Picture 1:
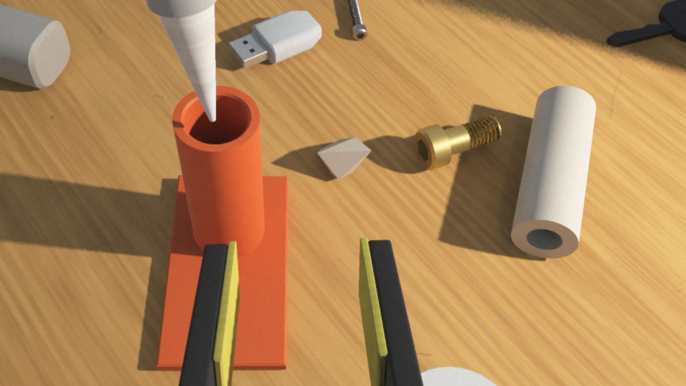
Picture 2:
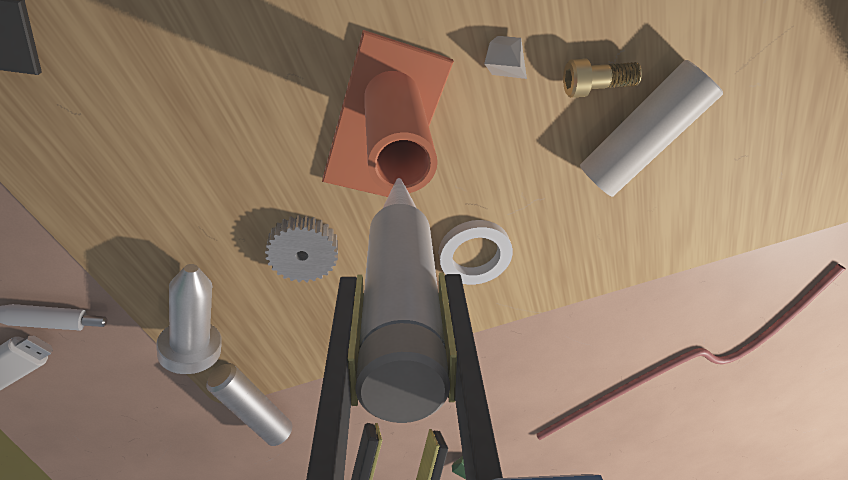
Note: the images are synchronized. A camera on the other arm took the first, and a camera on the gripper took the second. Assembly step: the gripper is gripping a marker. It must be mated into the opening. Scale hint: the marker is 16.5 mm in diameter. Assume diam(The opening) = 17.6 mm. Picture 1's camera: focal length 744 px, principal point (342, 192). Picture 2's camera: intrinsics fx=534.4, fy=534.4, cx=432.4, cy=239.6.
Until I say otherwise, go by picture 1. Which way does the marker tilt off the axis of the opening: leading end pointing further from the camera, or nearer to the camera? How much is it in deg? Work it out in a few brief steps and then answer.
If it were straight, the marker would be seen about 41° from end-on
It's seen about 50° from end-on
Its rear end leans 50 - 41 = 9° further from the camera, so its leading end points nearer to the camera
=> Nearer, 9°

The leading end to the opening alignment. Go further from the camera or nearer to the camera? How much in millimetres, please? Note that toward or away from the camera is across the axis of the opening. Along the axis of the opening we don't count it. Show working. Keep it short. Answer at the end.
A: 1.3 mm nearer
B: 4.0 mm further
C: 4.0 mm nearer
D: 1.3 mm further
Picture 1: leading end at (212, 119), opening at (216, 117)
Picture 2: leading end at (399, 180), opening at (402, 164)
Let g be the gap along the axis, d the offset away from picture 1's camera, and s the offset to the right in picture 1
s ≈ -1.0 mm
In picture 1 it looks -0.4 mm out along the axis: 0.66 g + 0.75 d = -0.4
In picture 2 it looks 5.0 mm out along the axis: 0.49 g - 0.83 d + 0.26 s = 5.0
Solving: g = 3.9 mm, d = -4.0 mm
=> B

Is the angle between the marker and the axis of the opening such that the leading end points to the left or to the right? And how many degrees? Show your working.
Leading end at (212, 119)
30 mm back along its center line: (189, 23)
If it were straight, that would be at (202, 34)
The difference has a component of 11.6 px to the left
At about 4.37 px/mm, that's 11.6 / 4.37 = 2.7 mm
Its rear end leans asin(2.7 / 30) = 5° that way, so its leading end points to the right
=> Right, 5°
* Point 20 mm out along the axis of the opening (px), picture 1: (210, 64)
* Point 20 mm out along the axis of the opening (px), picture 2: (408, 196)
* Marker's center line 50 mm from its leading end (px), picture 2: (400, 254)
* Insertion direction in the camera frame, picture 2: [-0.12, -0.60, 0.79]
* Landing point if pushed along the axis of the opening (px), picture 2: (398, 174)
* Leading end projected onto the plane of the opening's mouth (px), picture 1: (213, 129)

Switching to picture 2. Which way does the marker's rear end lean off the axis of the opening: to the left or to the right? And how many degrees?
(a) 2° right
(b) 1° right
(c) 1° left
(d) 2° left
d
